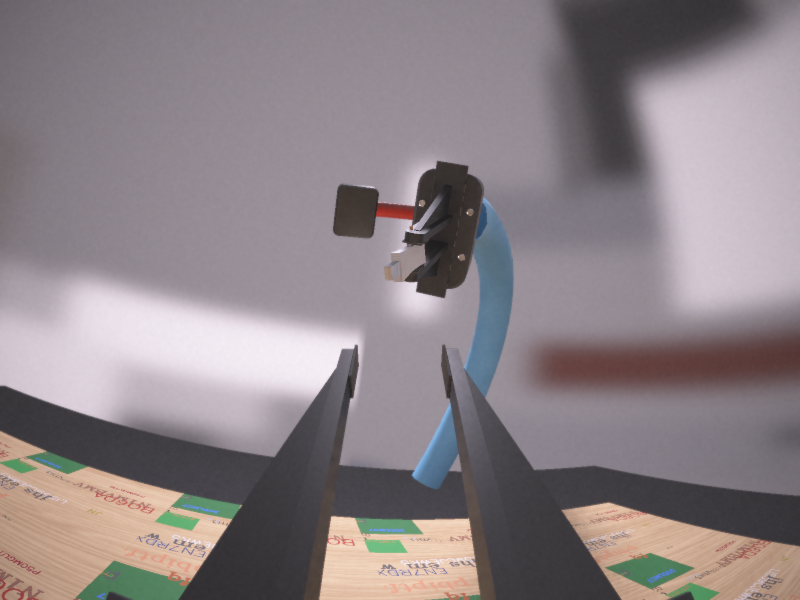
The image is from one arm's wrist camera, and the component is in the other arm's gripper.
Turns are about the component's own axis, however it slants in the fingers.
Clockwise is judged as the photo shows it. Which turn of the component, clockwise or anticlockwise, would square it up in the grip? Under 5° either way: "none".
Clockwise
